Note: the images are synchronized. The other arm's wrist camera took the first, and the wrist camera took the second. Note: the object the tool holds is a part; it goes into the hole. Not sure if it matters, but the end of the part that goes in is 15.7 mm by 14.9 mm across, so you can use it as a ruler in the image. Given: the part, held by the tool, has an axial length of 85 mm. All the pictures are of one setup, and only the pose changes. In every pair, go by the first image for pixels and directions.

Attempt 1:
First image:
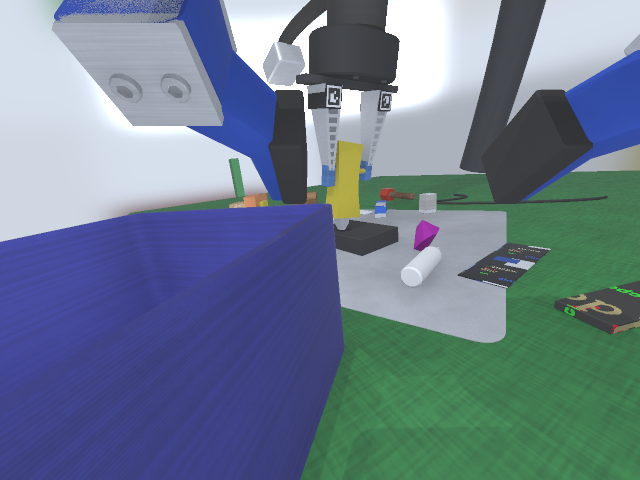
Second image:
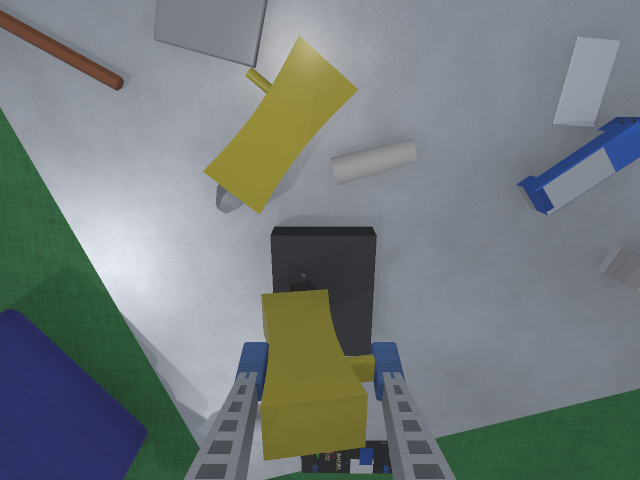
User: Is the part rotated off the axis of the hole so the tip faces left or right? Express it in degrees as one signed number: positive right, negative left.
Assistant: -6
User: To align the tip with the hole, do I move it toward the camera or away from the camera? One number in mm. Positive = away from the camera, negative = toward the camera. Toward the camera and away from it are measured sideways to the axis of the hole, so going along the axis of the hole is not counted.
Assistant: 5.0
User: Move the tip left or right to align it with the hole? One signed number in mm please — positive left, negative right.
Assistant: -3.1
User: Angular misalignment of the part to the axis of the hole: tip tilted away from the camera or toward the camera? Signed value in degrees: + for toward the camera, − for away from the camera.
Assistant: 6
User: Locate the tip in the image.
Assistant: (341, 229)
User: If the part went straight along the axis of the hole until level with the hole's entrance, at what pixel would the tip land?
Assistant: (341, 231)
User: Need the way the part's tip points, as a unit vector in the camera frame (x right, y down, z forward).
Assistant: [-0.02, 0.98, 0.19]

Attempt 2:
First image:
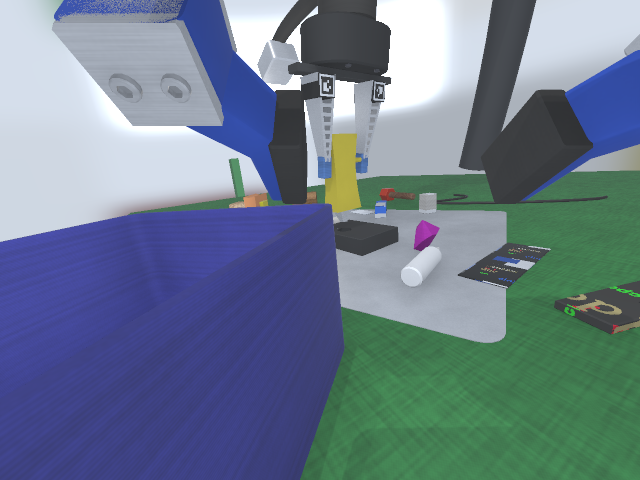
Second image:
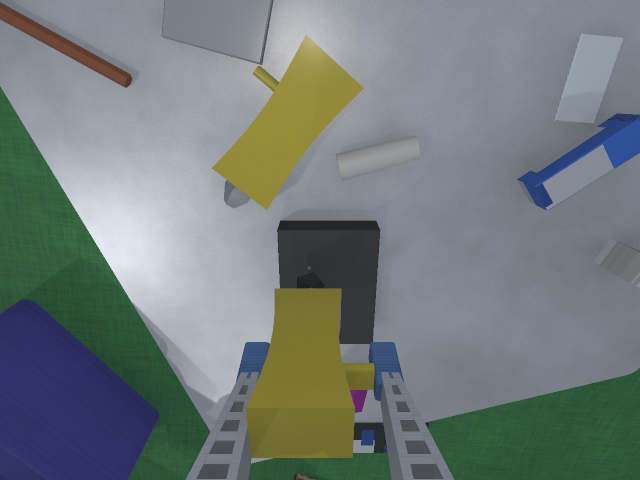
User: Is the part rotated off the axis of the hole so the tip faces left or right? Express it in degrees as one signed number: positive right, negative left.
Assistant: 0
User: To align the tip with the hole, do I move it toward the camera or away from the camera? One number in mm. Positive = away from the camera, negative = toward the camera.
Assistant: 0.0
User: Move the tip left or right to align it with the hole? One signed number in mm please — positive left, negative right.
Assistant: 0.0
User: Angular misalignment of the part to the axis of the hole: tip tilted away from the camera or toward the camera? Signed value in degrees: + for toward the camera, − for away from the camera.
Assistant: 0
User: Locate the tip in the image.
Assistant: (344, 221)
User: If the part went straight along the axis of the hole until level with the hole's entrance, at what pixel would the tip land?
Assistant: (344, 229)
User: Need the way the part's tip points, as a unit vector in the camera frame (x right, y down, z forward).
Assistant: [0.10, 0.96, 0.28]

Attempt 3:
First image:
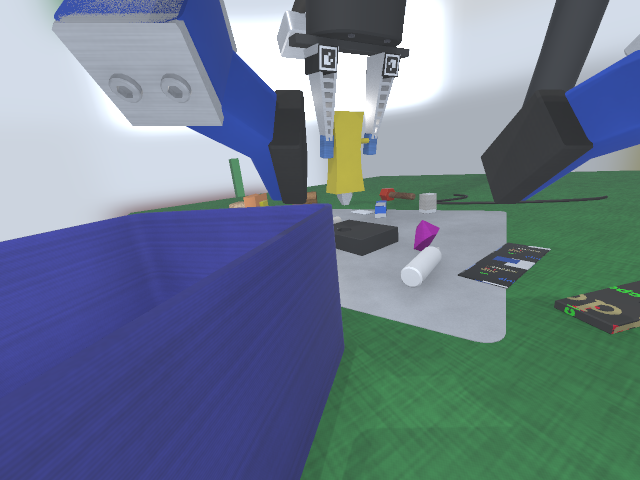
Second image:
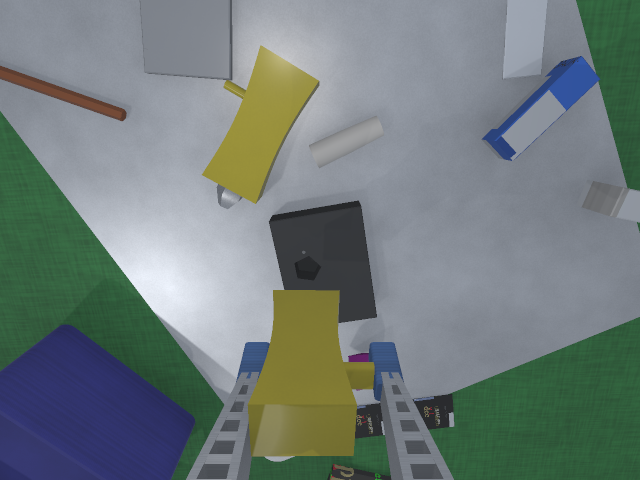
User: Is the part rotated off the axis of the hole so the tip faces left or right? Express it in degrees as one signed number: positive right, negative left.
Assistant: -3
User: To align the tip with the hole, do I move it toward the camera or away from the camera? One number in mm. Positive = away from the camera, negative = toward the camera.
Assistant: 3.2
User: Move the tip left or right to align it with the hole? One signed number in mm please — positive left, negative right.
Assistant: 3.0
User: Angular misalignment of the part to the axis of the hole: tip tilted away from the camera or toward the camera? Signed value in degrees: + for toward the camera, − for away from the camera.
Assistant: -1
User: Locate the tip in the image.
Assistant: (345, 204)
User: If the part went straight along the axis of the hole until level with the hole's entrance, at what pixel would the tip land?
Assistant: (347, 230)
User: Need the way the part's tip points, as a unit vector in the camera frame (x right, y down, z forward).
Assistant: [0.06, 0.95, 0.29]

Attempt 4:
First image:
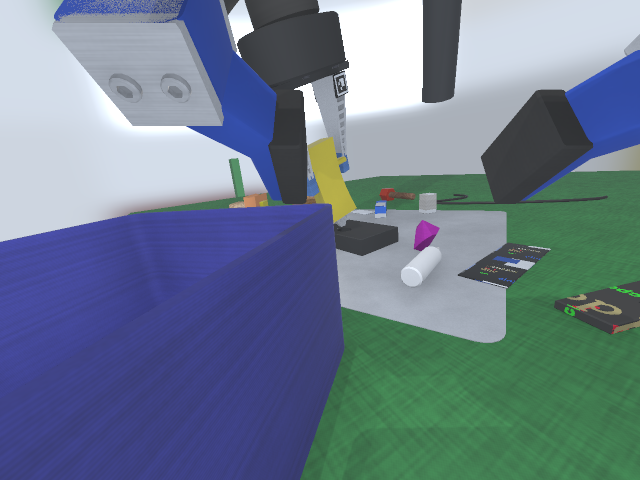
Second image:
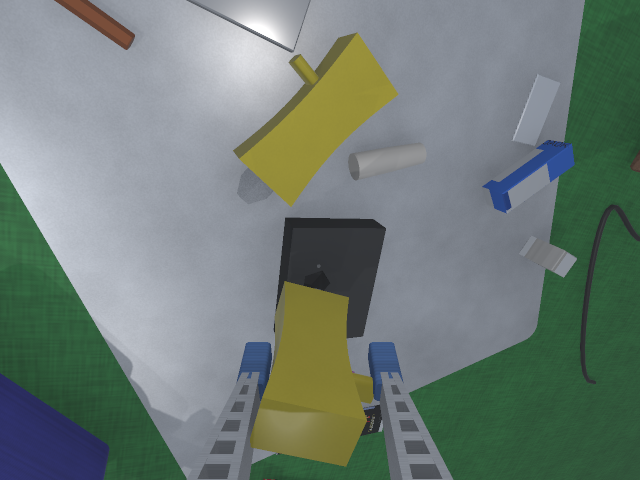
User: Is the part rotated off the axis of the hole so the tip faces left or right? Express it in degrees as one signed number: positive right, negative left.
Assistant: 14
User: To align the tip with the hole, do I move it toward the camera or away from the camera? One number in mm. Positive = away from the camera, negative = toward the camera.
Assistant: 4.4
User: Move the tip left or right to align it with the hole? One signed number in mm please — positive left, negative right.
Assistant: -1.7
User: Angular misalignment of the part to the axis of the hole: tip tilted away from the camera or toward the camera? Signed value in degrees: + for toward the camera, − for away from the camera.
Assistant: -14
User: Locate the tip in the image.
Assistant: (342, 225)
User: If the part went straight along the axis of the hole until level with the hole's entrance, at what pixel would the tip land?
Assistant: (343, 230)
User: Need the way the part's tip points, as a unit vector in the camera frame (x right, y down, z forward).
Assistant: [0.36, 0.81, 0.46]

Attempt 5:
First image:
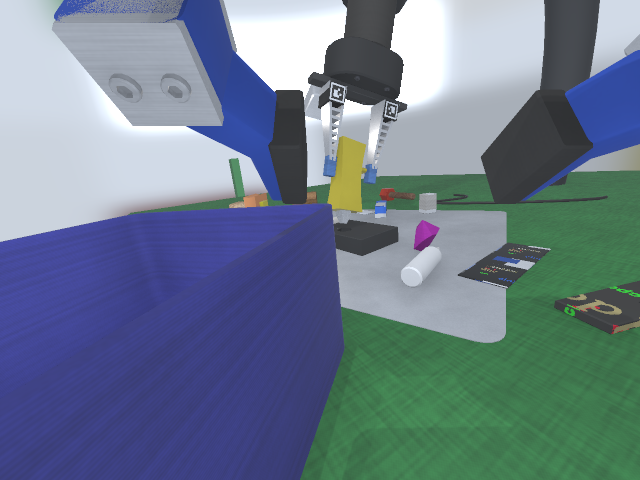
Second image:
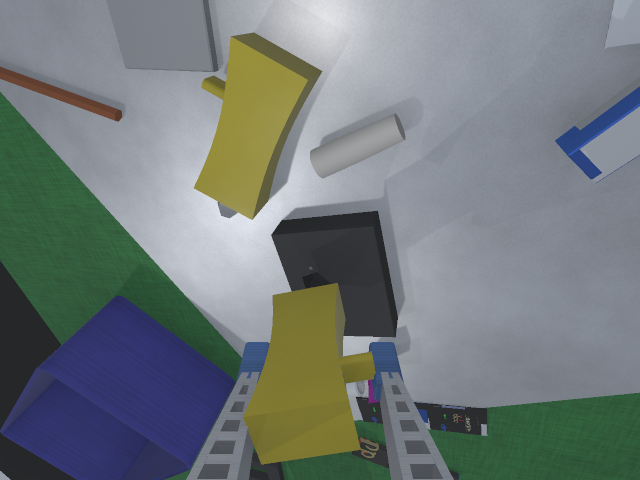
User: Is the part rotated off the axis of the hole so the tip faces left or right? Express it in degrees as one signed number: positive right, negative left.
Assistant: -8
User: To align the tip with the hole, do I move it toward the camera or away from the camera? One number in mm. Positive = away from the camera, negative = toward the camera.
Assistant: 1.5
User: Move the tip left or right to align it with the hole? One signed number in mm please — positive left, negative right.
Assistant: -0.6
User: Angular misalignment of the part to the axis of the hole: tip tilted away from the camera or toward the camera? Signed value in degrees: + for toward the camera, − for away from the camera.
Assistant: 18
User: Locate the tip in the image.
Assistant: (343, 223)
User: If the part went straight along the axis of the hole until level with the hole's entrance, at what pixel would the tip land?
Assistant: (344, 230)
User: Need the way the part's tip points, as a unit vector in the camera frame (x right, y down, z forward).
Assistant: [-0.06, 1.00, -0.01]

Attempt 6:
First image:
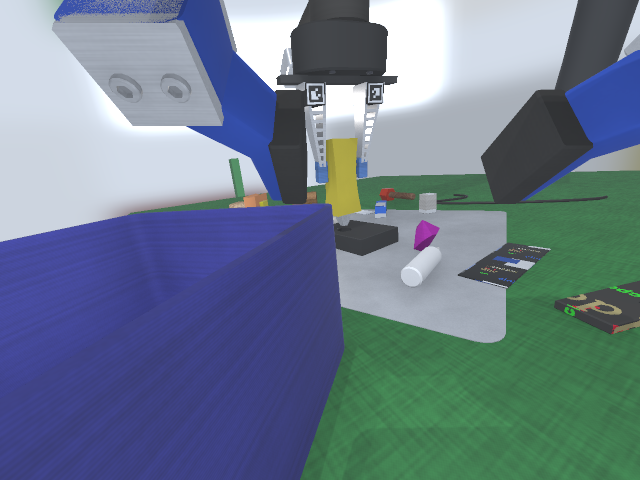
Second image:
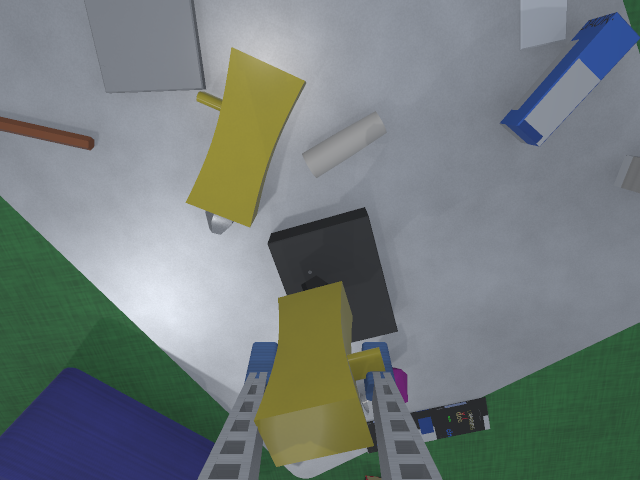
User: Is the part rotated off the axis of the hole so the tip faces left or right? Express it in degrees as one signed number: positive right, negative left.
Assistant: 0
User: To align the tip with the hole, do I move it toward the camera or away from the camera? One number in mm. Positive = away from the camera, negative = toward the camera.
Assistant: -0.1
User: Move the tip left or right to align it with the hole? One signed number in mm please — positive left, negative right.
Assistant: -0.1
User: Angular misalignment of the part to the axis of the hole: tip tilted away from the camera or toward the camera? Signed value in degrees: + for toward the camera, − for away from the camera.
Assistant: 0
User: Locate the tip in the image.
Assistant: (344, 225)
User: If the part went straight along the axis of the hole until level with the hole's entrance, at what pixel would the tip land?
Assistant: (344, 229)
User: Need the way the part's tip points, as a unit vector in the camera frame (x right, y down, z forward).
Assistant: [0.10, 0.96, 0.27]
